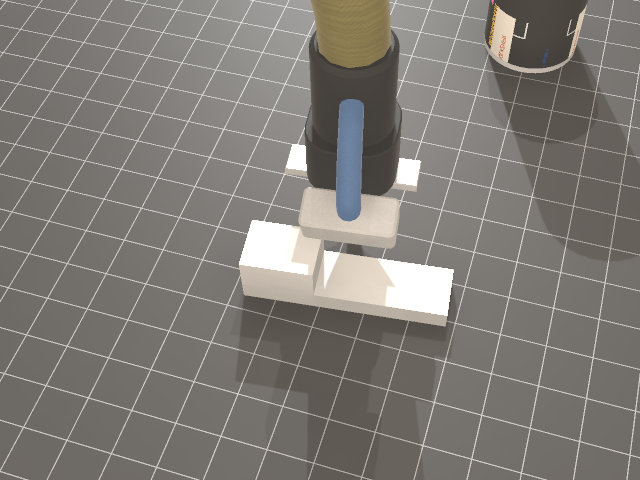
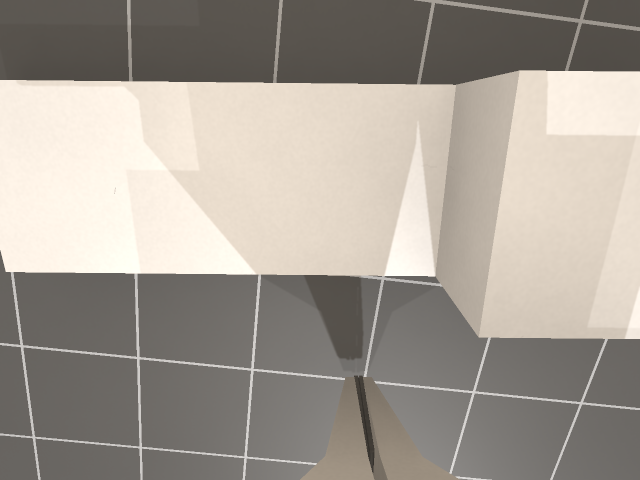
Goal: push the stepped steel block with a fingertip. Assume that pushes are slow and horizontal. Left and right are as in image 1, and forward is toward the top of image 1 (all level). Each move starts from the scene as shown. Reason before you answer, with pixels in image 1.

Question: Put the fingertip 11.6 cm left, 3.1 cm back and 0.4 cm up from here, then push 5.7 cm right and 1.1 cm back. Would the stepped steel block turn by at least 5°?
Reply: Center of mass: (323, 272)
Path: (182, 257) to (265, 269)
Looking along the push, its line passes 0.1 cm right of the center of mass.
That leaves almost no lever to turn it.
Answer: No.

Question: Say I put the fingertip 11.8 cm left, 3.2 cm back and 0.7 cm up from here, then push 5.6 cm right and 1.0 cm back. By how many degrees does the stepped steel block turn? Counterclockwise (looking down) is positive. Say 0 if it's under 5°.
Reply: Center of mass: (323, 272)
Path: (179, 256) to (261, 267)
The line of the push goes through the center of mass.
That leaves almost no lever to turn it.
Answer: 0
